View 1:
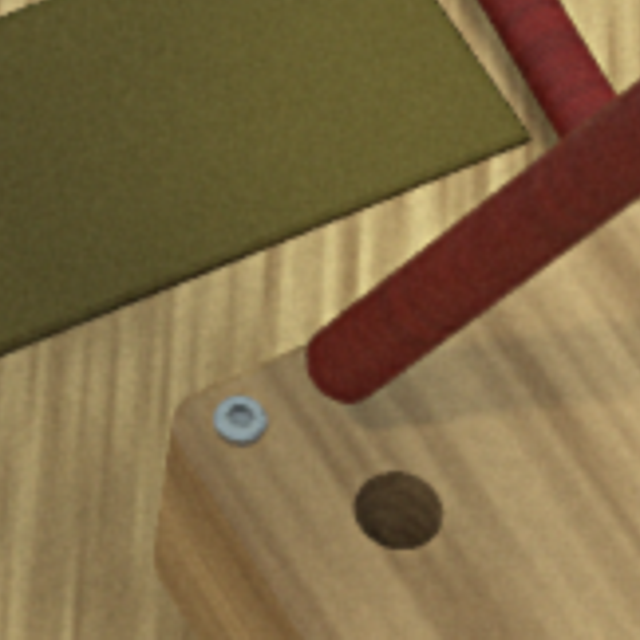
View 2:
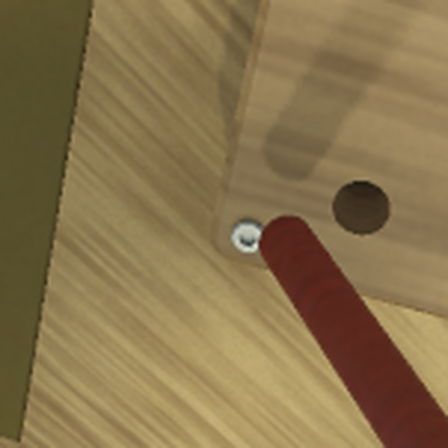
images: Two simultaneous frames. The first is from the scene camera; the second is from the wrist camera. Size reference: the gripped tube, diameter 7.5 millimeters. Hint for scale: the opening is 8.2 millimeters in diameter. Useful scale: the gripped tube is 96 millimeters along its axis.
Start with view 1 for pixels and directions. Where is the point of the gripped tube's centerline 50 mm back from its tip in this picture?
(579, 185)
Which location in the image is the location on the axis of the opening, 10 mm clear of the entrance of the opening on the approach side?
(410, 453)
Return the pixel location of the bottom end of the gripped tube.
(344, 363)
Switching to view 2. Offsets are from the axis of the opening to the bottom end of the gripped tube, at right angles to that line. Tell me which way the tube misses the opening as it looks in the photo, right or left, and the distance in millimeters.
Left, 9.6 millimeters
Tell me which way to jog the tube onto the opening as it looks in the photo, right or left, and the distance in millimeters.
Right, 9.6 millimeters
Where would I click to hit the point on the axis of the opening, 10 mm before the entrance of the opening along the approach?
(358, 241)
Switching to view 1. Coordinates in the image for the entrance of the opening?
(398, 510)
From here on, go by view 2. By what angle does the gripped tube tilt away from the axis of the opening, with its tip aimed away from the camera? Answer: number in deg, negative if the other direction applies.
6
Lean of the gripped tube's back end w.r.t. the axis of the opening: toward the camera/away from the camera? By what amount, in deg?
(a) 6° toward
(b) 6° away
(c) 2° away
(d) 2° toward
a
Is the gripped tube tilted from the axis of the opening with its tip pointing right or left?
Left
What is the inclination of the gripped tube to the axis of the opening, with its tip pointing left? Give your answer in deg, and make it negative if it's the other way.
21
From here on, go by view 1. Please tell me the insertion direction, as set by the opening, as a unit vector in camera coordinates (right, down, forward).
[-0.06, 0.66, 0.75]
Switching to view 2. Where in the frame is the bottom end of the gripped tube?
(285, 241)
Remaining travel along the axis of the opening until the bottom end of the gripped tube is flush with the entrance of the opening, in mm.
12.5 mm
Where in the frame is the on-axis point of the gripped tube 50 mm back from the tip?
(415, 432)
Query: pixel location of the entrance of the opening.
(361, 208)
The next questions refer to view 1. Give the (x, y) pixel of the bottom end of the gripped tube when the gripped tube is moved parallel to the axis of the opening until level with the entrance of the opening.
(330, 436)
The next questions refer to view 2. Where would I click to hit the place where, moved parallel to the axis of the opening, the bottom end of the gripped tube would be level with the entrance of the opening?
(293, 200)
